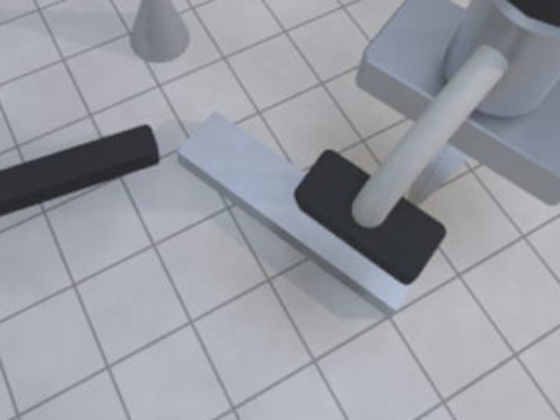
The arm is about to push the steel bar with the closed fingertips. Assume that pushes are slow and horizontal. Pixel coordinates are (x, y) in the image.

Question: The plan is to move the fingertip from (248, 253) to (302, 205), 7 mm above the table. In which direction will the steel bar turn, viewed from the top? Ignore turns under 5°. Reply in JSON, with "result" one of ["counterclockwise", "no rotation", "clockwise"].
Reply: {"result": "no rotation"}
